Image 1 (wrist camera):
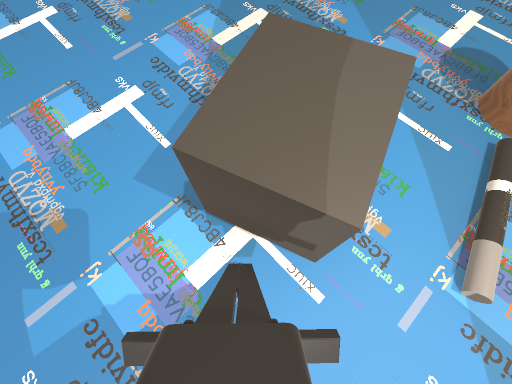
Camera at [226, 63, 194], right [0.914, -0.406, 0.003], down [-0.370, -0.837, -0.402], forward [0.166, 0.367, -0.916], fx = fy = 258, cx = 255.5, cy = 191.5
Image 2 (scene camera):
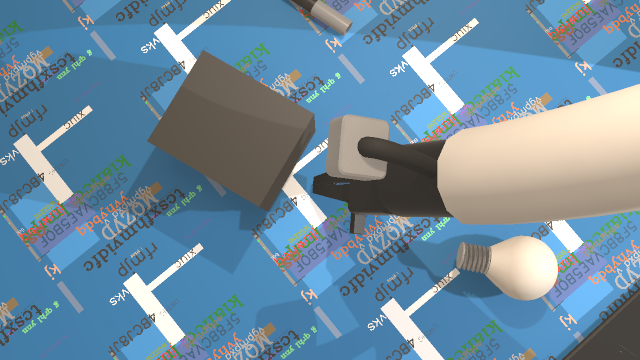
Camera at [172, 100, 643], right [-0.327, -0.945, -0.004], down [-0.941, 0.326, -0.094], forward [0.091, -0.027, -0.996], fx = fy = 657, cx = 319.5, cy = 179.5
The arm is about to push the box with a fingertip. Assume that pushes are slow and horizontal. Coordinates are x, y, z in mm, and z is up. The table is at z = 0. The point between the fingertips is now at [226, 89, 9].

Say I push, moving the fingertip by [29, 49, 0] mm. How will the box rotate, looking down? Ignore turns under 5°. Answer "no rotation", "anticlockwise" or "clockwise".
clockwise

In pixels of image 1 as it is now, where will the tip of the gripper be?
[250, 192]

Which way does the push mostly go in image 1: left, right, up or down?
up

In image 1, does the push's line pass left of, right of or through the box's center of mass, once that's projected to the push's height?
Left of it

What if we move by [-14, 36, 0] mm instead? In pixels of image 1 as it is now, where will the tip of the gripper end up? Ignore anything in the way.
[204, 228]

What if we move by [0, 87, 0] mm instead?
[199, 166]
